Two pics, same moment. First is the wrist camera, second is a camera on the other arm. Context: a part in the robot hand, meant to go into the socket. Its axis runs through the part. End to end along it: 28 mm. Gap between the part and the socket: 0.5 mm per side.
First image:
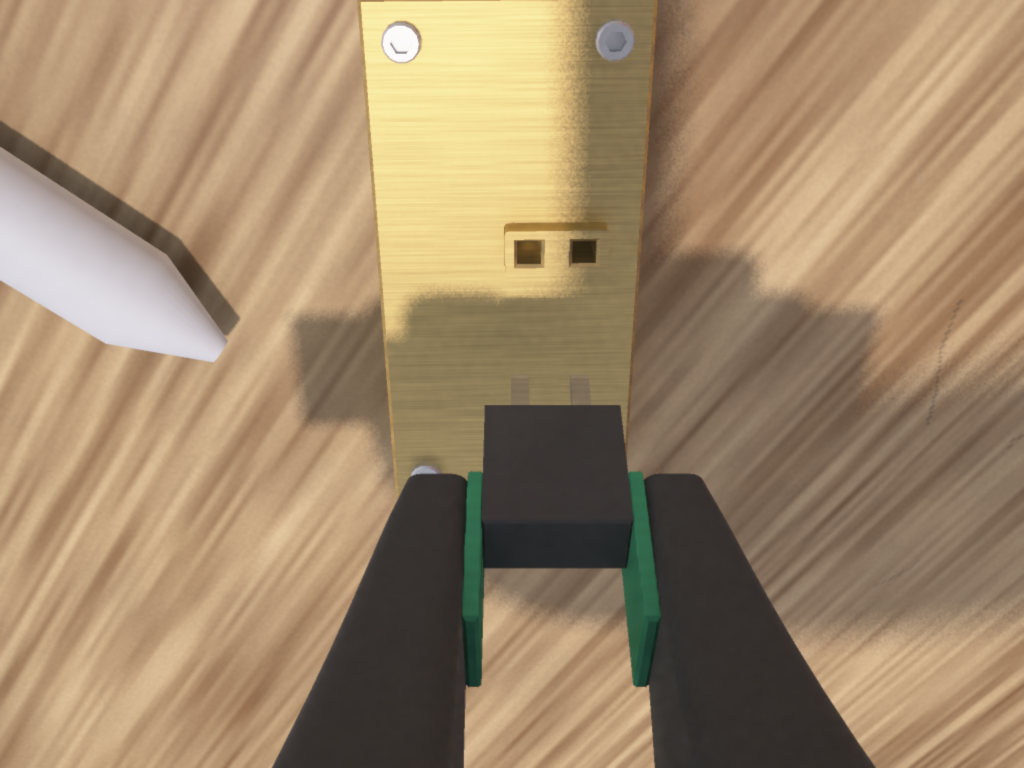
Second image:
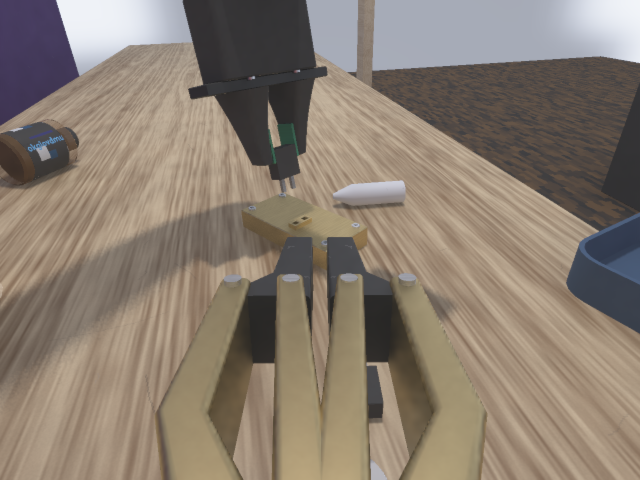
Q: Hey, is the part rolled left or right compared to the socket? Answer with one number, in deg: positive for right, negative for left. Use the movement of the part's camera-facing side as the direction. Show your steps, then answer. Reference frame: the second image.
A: Across its leading end, its midline runs from (282, 192) to (294, 187)
Matched to the socket, that would run from (282, 192) to (294, 187)
So it's rolled about 0°
So: 0
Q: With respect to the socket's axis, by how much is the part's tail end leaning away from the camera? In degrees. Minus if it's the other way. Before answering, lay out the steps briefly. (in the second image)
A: If it were straight, the part would be seen about 66° from end-on
It's seen about 77° from end-on
Its tail end leans 77 - 66 = 11° away from the camera, so its leading end points towards the camera
So: 11
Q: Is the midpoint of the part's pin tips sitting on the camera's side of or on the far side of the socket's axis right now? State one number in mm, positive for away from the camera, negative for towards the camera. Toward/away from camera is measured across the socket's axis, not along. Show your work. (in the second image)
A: The second image: leading end at (288, 190), socket at (300, 220)
The first image: leading end at (549, 380), socket at (556, 253)
Let g be the gap along the axis, d the offset away from the second image's camera, and s the offset to the right in the second image
s ≈ -6.0 mm
In the second image it looks 19.7 mm out along the axis: 0.88 g + 0.48 d + 0.01 s = 19.7
In the first image it looks -4.0 mm across the axis (right is positive): -0.79 d - 0.61 s = -4.0
Solving: g = 17.2 mm, d = 9.7 mm
So: 9.7
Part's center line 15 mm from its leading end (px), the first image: (552, 463)
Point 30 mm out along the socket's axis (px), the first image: (574, 352)
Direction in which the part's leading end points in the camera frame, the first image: [0.00, -0.69, 0.73]
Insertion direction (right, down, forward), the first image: [-0.03, -0.50, 0.86]
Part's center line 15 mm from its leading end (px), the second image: (284, 167)
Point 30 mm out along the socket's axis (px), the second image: (297, 176)
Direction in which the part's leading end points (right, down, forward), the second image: [0.17, 0.92, 0.35]
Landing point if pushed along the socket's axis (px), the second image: (290, 213)
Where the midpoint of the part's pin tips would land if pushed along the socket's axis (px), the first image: (542, 323)
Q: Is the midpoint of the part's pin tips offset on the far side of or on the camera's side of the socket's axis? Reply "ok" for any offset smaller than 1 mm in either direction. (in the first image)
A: Far side
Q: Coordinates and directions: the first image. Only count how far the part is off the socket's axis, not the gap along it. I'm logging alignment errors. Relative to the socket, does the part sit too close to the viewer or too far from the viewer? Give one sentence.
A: It sits too far from the viewer.
